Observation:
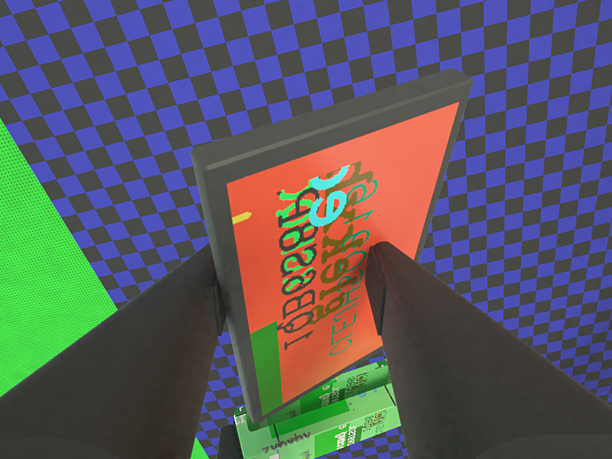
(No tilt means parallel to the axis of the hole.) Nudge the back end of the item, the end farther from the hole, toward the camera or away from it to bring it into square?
Away from it

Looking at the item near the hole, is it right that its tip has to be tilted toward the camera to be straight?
Yes

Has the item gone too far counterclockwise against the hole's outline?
Yes

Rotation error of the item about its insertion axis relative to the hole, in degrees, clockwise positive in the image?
-12

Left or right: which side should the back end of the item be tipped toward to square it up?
Left

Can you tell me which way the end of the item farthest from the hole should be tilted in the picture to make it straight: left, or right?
Left

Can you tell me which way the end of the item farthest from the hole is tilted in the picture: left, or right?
Right

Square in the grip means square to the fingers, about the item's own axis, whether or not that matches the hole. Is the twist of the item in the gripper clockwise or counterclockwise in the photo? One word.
counterclockwise
